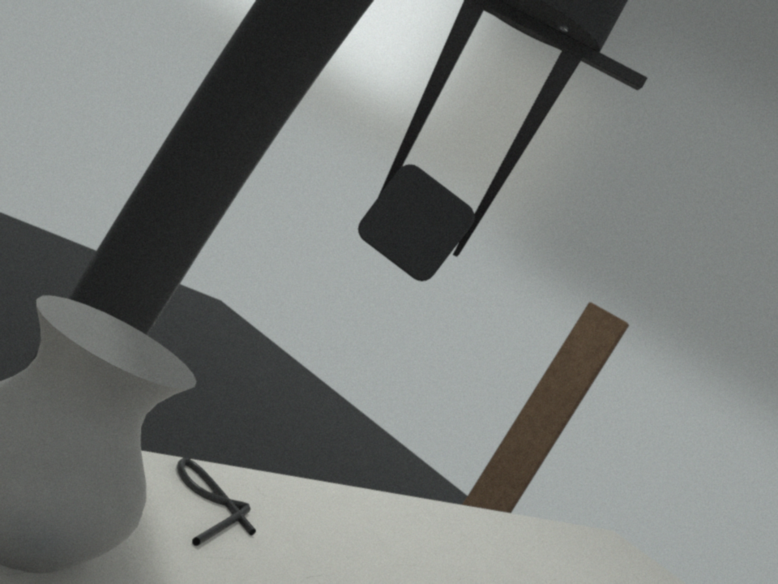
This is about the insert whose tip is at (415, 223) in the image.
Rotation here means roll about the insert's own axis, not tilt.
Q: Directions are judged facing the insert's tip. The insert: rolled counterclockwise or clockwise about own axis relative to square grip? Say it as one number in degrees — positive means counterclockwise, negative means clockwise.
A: -9

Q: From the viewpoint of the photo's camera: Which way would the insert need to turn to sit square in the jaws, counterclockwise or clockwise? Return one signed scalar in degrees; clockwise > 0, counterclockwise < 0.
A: -9

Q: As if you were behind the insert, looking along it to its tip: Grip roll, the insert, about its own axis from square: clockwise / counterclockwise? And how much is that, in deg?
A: Counterclockwise, 9°

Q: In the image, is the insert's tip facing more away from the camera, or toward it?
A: Toward
